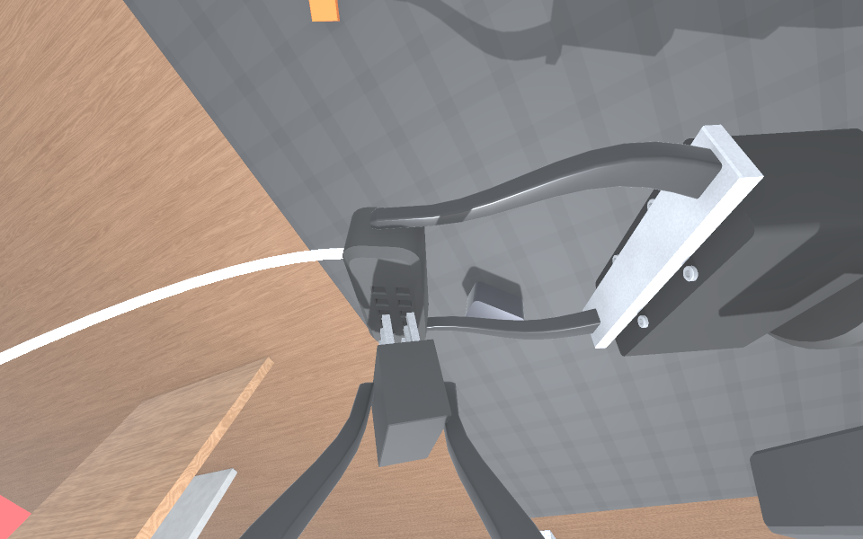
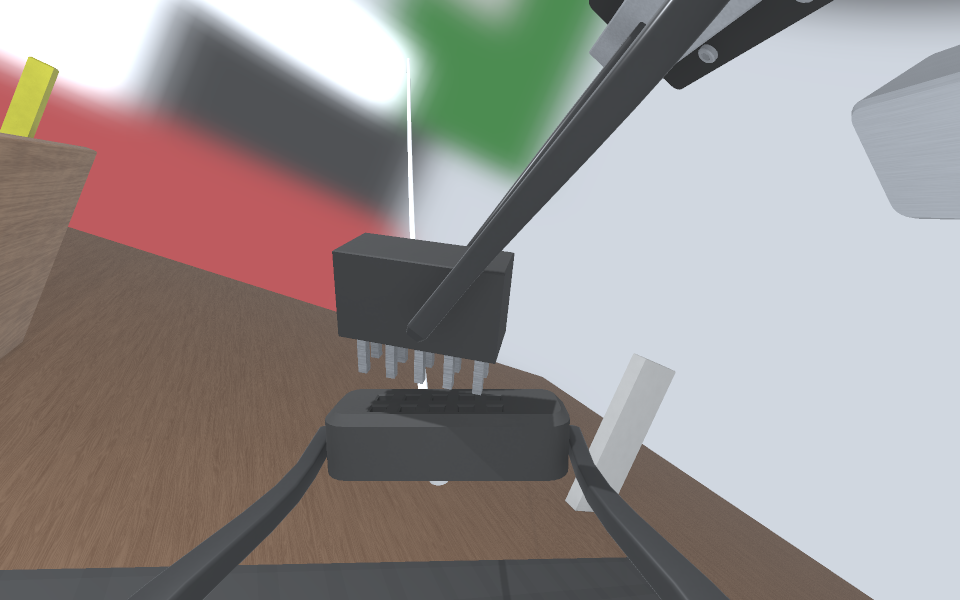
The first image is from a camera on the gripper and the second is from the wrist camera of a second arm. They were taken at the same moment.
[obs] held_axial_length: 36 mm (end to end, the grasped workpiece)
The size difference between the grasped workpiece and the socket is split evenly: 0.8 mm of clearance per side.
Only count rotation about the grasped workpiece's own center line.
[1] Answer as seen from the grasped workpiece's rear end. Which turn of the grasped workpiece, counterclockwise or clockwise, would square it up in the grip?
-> Counterclockwise
